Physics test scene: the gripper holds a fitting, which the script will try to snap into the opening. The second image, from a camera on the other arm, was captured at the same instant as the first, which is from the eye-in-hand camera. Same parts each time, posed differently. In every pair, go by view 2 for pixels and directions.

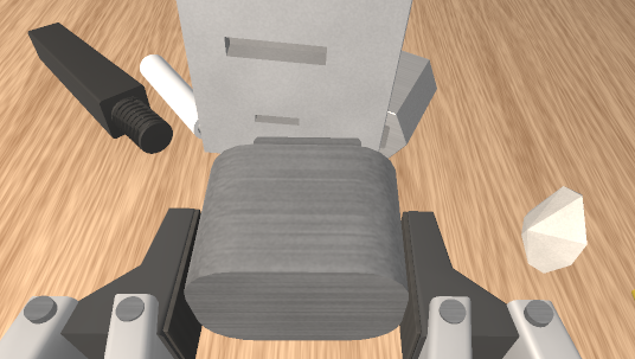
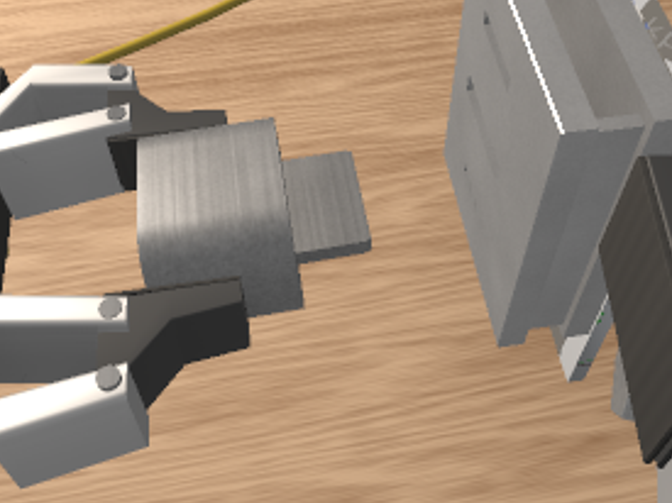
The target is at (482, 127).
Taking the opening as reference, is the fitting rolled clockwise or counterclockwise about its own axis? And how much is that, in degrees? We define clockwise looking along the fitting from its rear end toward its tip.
4 degrees counterclockwise
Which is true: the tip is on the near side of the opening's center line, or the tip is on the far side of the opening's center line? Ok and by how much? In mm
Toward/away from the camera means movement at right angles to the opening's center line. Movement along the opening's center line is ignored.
0.9 mm to the near side
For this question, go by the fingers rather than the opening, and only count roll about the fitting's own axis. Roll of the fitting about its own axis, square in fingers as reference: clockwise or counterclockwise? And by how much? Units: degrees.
0 degrees
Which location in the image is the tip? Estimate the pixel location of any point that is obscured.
(361, 198)
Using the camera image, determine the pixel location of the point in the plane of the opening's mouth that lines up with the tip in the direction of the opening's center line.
(490, 182)
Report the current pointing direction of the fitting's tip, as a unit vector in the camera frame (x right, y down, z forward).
[0.98, -0.16, 0.07]
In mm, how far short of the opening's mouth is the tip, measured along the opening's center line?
30.2 mm

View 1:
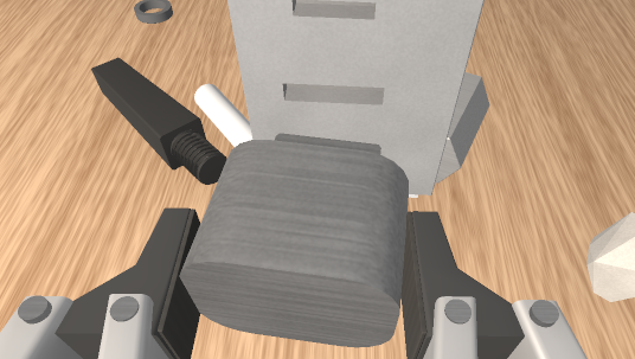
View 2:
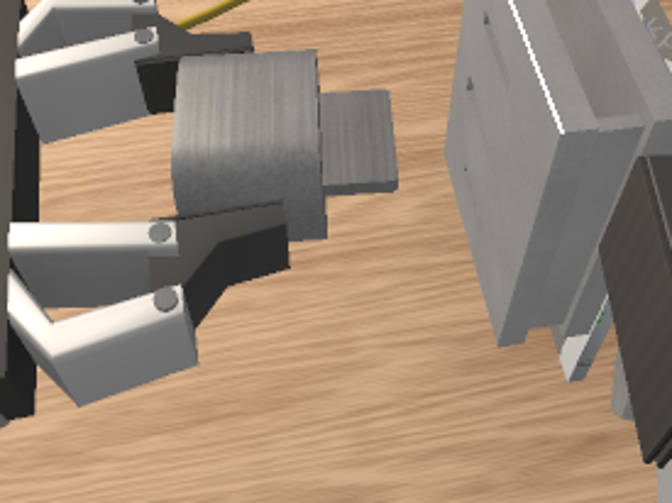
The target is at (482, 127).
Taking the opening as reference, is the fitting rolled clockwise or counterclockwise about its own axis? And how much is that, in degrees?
0 degrees
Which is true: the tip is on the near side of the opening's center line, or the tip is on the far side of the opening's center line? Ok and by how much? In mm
0.3 mm to the far side
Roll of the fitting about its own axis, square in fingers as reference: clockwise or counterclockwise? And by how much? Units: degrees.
0 degrees
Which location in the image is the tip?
(393, 138)
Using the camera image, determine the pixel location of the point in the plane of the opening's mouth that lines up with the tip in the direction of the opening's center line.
(482, 127)
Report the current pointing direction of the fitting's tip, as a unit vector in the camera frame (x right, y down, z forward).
[1.00, -0.06, 0.01]
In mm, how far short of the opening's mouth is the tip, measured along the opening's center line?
20.9 mm

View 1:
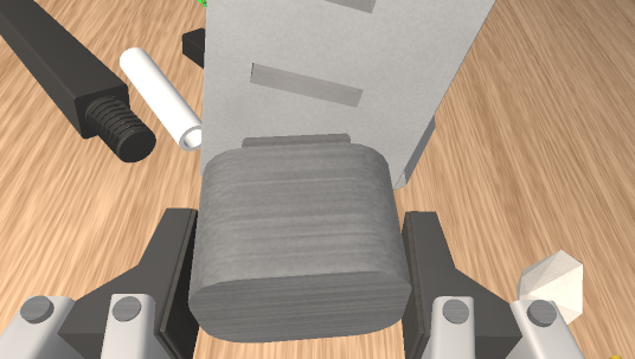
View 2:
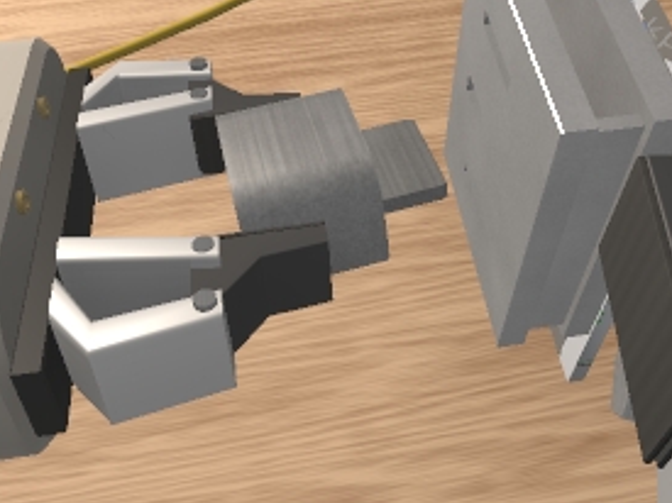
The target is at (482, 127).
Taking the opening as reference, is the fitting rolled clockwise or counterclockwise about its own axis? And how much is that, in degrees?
14 degrees counterclockwise
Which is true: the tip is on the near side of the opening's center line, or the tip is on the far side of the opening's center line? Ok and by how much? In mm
7.2 mm to the far side
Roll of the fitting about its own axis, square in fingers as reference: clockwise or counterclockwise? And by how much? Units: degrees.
0 degrees
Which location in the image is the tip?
(430, 156)
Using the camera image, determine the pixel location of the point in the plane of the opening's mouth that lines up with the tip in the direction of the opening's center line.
(477, 150)
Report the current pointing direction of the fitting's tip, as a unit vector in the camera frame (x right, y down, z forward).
[0.96, -0.24, 0.12]
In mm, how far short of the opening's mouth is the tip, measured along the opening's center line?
11.7 mm

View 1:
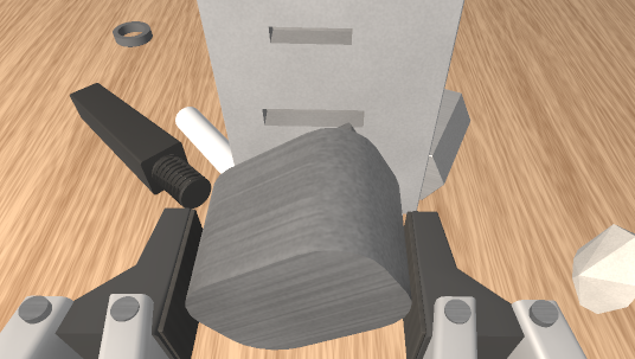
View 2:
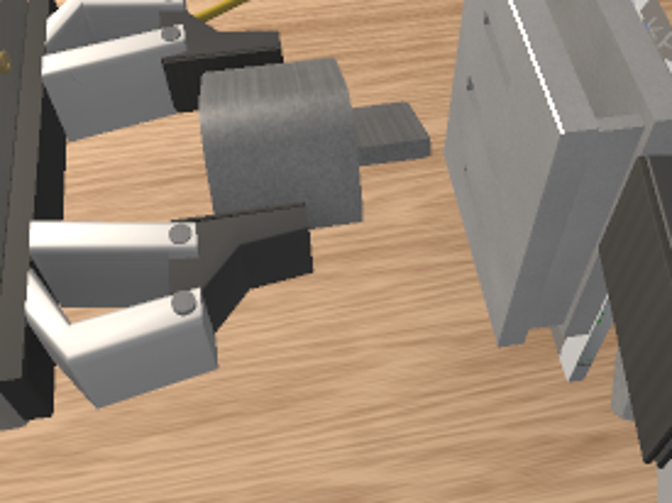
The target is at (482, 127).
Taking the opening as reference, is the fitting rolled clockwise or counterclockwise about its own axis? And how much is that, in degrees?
31 degrees counterclockwise
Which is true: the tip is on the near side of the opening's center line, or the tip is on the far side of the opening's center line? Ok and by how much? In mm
1.4 mm to the near side
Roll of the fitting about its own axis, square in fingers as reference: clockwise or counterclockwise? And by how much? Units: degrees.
31 degrees counterclockwise
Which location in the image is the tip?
(419, 127)
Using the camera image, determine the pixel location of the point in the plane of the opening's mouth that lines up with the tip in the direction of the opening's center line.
(483, 119)
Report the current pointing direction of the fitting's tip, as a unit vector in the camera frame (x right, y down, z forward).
[0.99, -0.13, 0.09]
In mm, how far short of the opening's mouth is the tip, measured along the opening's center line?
15.0 mm

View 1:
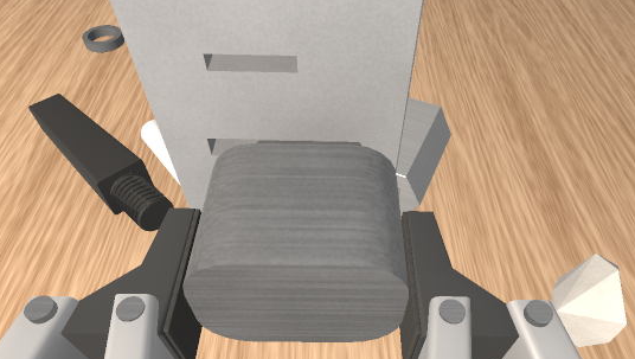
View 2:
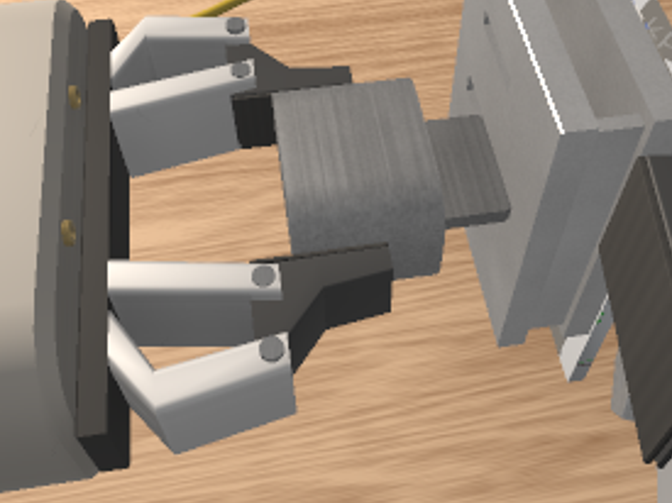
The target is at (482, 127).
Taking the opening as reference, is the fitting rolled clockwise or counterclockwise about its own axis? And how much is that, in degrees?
0 degrees
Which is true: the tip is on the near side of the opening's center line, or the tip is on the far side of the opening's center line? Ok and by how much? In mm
7.8 mm to the near side
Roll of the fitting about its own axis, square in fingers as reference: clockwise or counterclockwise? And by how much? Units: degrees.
0 degrees
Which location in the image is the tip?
(495, 165)
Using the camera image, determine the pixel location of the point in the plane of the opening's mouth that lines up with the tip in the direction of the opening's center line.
(495, 165)
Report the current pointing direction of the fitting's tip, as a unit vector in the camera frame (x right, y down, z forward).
[0.99, -0.12, 0.10]
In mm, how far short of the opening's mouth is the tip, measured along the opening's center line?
0.2 mm
